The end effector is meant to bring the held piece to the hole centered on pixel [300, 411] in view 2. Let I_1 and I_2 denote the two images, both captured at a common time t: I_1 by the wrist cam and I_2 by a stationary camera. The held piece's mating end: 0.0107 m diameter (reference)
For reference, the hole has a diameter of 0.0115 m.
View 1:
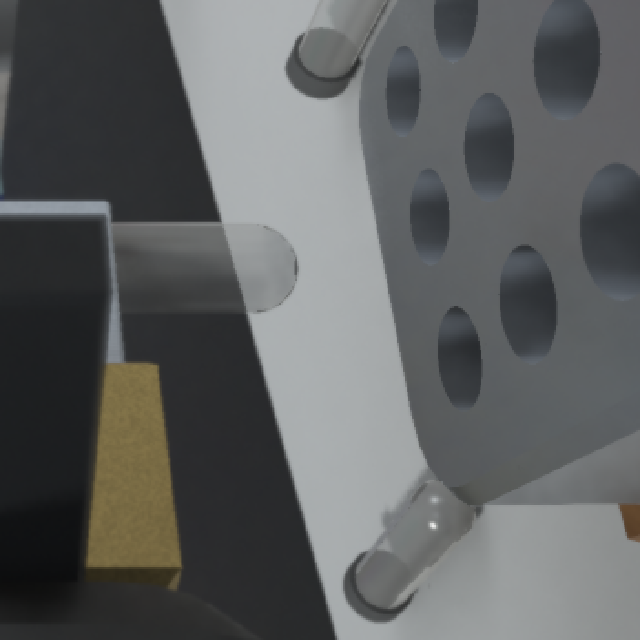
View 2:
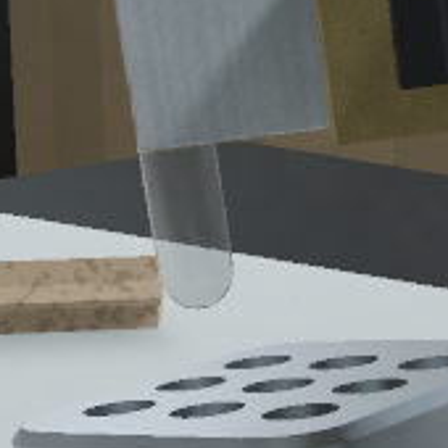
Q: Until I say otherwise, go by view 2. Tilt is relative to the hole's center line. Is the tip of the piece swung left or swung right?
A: It's swung right.
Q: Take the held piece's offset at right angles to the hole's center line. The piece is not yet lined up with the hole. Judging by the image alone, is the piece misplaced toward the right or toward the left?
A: Toward the left
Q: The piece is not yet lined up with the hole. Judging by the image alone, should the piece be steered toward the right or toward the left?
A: Toward the right
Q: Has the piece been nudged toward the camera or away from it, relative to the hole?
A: Away from it
